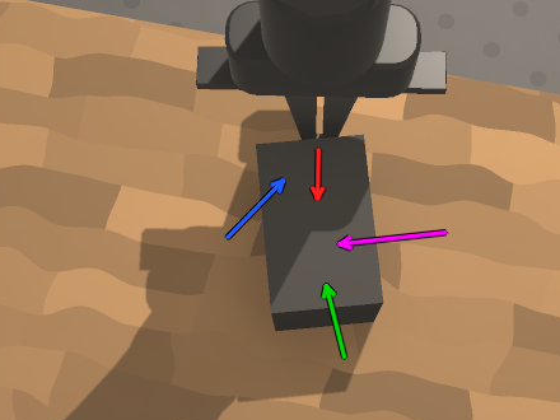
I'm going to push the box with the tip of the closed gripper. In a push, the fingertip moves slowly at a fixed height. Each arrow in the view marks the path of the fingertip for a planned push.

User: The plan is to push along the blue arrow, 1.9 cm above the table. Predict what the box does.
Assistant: It slides, and turns clockwise by about 25° (seen from above).
